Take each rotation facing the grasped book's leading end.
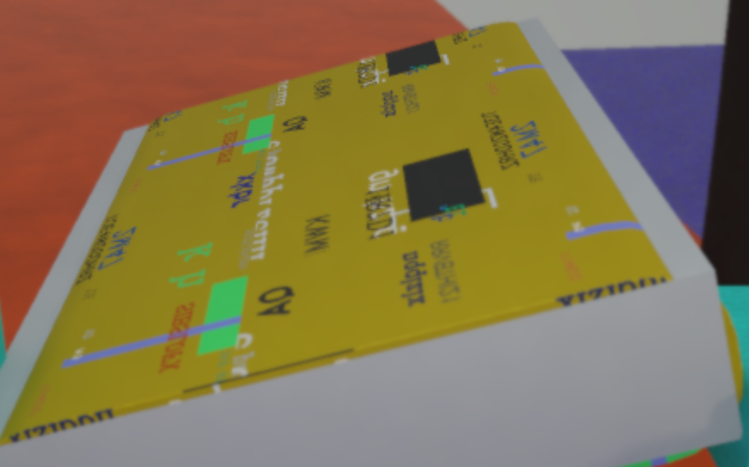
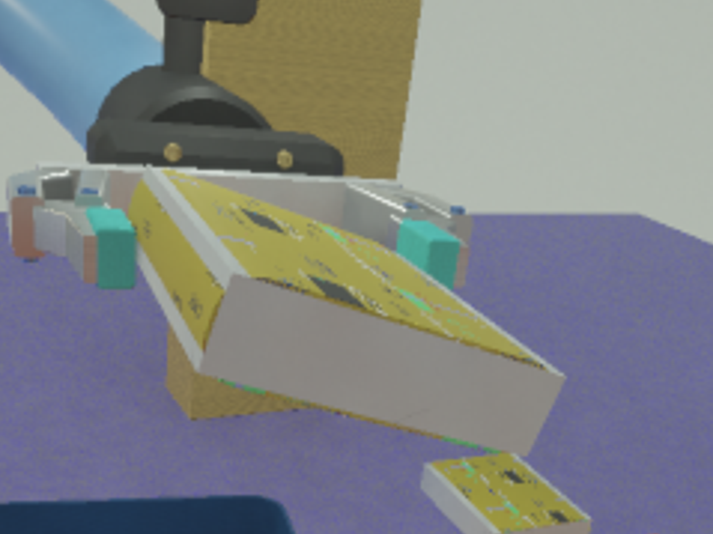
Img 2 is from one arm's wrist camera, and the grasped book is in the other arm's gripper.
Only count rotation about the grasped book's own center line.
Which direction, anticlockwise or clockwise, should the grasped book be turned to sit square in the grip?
anticlockwise
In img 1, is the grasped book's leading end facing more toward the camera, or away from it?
away
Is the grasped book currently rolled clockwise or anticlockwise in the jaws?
clockwise
